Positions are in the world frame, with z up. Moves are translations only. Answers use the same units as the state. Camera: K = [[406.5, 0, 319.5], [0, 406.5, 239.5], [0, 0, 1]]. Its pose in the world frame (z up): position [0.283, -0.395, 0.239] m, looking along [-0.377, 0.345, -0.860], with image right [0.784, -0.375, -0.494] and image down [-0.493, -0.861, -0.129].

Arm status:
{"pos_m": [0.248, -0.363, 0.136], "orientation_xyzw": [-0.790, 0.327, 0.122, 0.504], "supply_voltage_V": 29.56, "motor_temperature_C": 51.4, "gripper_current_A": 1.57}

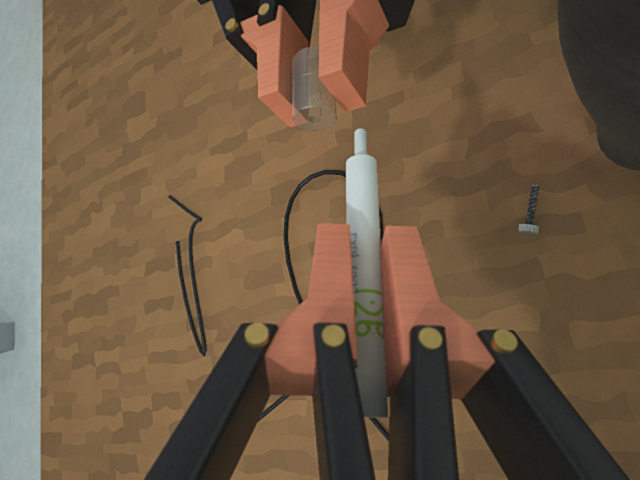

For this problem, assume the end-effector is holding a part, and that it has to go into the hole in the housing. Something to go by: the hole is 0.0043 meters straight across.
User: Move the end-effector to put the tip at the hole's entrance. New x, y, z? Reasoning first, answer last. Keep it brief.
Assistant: Now at [0.248, -0.363, 0.136]
Move by [-0.013, 0.017, -0.004]
x: 0.248 - 0.013 = 0.235
y: -0.363 + 0.017 = -0.346
z: 0.136 - 0.004 = 0.132
Final answer: [0.235, -0.346, 0.132]
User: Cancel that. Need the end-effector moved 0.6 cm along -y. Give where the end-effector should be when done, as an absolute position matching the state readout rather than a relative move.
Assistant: [0.248, -0.369, 0.136]
